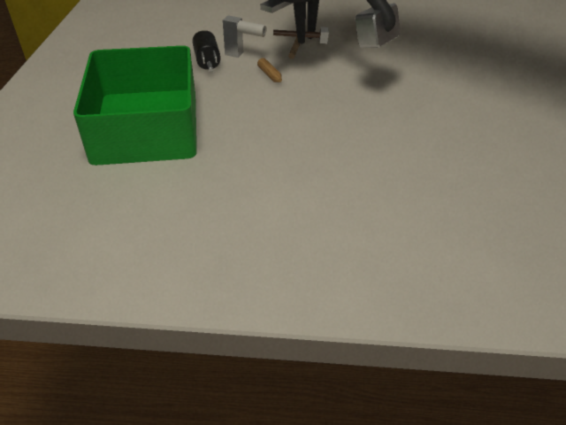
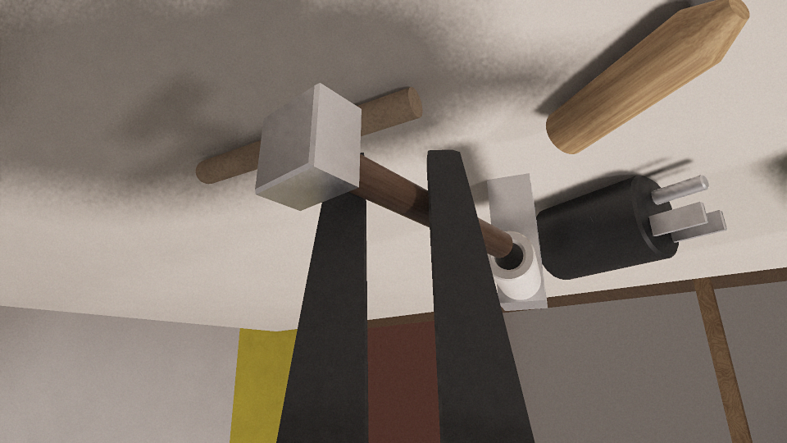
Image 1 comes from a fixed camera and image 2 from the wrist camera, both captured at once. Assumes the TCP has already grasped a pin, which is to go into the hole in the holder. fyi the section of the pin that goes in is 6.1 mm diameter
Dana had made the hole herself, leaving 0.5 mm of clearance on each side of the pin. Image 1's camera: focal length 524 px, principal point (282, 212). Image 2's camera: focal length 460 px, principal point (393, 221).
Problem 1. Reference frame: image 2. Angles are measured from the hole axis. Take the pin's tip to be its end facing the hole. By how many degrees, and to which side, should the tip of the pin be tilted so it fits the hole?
20° to the left
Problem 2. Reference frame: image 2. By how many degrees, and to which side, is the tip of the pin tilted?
20° to the right
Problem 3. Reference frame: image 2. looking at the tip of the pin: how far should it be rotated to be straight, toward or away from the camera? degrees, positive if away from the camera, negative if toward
+9°
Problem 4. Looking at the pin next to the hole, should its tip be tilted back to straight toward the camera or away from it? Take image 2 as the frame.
Its tip should be tilted back away from the camera.
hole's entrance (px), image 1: (264, 31)
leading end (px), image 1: (273, 32)
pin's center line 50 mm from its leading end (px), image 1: (318, 35)
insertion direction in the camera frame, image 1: [-0.93, -0.27, 0.26]
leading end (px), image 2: (500, 244)
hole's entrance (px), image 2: (508, 255)
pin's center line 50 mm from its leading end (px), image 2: (337, 164)
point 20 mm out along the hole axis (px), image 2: (497, 231)
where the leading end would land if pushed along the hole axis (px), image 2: (505, 255)
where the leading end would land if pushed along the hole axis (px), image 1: (264, 30)
